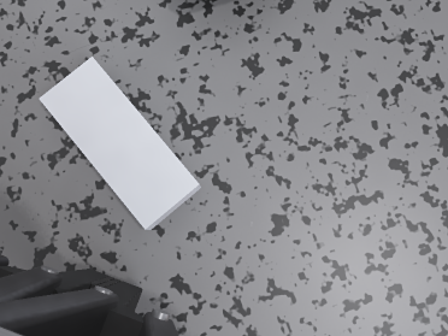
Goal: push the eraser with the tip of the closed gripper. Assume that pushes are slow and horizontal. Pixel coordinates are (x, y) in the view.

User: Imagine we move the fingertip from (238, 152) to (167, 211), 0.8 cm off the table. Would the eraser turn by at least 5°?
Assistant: Yes.
